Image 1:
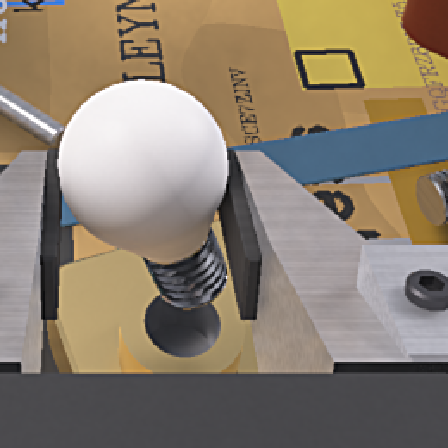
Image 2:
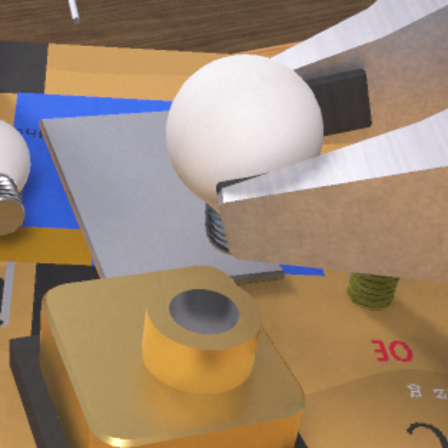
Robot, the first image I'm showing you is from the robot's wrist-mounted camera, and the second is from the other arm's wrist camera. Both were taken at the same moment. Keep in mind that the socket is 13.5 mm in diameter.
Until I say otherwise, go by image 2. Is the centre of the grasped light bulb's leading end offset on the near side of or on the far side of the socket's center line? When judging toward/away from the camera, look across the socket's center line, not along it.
far side

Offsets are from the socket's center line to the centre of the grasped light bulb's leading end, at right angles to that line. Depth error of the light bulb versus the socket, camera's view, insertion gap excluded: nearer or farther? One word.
farther

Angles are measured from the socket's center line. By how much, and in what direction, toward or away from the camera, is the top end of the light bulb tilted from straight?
20.8° toward the camera

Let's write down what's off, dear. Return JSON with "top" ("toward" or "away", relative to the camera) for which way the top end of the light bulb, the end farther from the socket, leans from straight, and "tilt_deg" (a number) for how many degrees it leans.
{"top": "toward", "tilt_deg": 20.8}

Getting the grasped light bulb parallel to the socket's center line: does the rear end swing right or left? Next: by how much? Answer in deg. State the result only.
right, 3.6°

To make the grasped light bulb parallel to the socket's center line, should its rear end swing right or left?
right
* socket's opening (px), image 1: [182, 322]
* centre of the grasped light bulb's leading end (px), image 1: [193, 280]
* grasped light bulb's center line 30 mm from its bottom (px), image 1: [135, 149]
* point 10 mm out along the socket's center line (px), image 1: [186, 290]
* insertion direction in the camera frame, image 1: [0.00, 0.73, 0.68]
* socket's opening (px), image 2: [204, 311]
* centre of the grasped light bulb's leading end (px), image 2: [237, 230]
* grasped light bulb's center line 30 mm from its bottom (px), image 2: [244, 120]
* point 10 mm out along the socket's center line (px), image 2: [210, 269]
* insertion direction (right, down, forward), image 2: [-0.07, 0.81, 0.59]
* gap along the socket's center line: 19 mm
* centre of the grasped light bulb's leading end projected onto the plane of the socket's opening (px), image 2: [223, 311]
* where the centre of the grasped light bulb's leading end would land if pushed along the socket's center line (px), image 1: [185, 341]

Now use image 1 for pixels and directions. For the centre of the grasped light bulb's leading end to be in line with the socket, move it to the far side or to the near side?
far side
